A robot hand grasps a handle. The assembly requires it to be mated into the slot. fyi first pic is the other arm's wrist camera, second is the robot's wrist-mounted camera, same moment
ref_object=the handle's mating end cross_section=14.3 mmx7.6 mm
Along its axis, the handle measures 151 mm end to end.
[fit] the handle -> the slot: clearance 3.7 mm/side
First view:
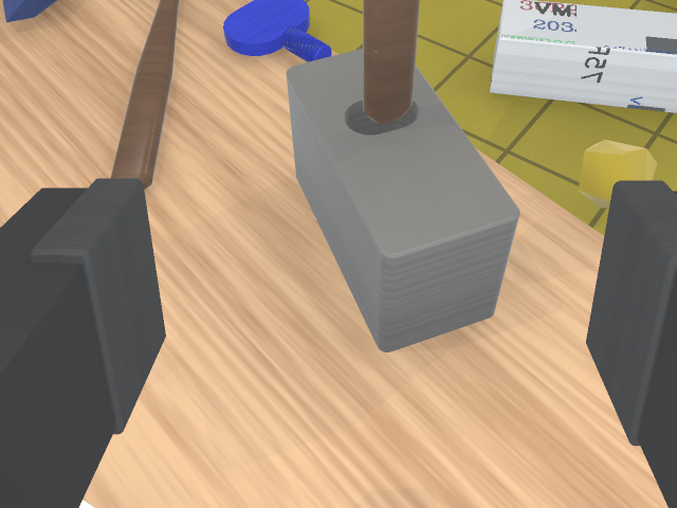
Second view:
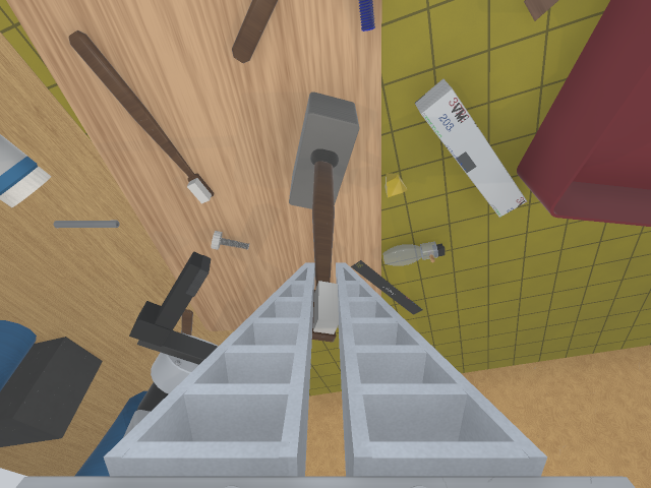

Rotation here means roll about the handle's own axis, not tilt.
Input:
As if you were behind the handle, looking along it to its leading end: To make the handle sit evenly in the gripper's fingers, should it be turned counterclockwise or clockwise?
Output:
Counterclockwise

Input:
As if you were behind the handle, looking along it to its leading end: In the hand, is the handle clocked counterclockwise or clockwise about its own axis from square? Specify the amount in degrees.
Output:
Clockwise, 14°

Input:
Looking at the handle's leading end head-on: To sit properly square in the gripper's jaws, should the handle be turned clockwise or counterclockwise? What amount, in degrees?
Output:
Clockwise, 14°
